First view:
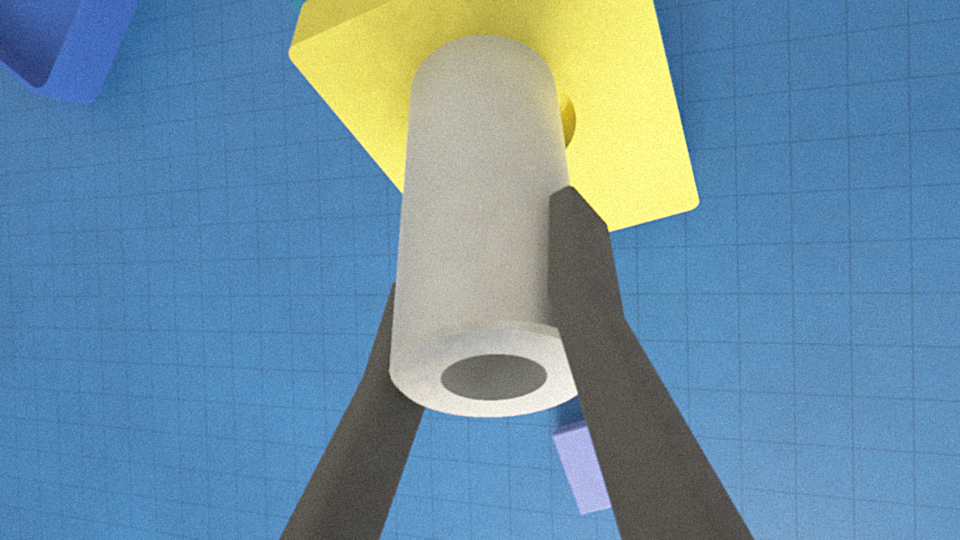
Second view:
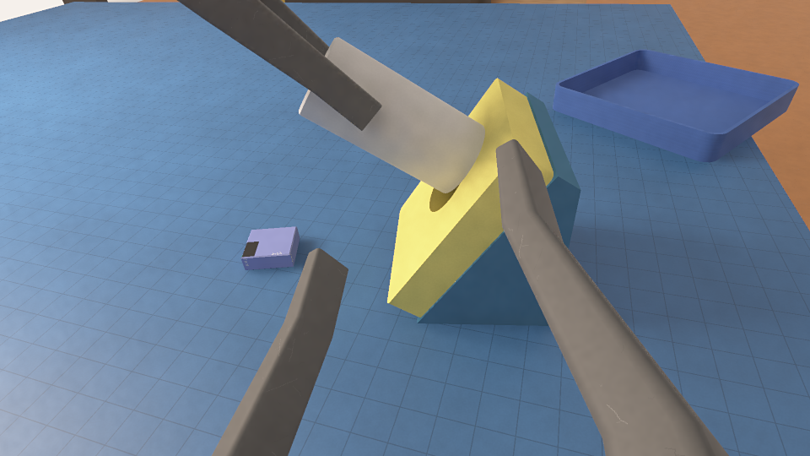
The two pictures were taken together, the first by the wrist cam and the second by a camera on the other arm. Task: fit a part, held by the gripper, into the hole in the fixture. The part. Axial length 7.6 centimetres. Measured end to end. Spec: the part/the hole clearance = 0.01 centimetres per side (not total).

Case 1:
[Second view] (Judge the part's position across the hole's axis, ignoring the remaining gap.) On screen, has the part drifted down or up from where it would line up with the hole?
Up
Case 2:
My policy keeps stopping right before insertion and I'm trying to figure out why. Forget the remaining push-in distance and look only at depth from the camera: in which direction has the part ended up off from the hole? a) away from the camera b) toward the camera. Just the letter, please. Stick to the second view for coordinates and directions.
b
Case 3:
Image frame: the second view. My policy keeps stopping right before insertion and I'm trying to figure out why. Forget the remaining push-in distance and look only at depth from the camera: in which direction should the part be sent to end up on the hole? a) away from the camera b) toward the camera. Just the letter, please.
a
